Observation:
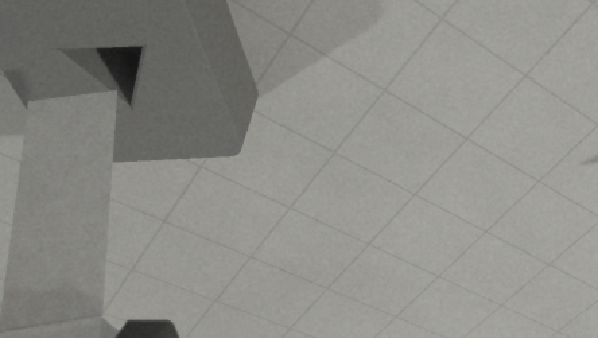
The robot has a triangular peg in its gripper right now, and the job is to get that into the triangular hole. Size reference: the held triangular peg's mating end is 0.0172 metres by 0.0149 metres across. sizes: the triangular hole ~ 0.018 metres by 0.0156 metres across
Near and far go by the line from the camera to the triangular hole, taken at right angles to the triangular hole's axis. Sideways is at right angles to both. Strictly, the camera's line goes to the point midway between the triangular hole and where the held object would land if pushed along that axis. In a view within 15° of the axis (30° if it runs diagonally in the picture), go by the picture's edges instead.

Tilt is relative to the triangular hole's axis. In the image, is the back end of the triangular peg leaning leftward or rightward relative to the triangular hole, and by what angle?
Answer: Rightward, 15.7°

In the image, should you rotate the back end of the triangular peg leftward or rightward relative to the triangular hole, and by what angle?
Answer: Leftward, 15.7°

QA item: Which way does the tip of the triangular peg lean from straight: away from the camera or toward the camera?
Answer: The tip leans 6.6° toward the camera.

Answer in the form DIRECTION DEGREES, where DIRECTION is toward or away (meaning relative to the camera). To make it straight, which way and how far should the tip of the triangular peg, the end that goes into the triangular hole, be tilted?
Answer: away 6.6

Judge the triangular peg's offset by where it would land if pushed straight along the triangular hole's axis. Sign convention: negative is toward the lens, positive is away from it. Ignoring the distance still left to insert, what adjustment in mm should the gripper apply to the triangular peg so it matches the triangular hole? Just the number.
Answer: 0.9

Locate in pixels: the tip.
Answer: [85, 108]

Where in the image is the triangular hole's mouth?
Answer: [110, 70]

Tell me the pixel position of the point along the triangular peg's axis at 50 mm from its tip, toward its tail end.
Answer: [67, 321]

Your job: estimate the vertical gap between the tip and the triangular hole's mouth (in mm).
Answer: 16.0 mm

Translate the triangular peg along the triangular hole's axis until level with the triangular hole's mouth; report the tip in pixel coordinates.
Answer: [109, 66]

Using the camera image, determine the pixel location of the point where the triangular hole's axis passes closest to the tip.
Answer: [86, 112]
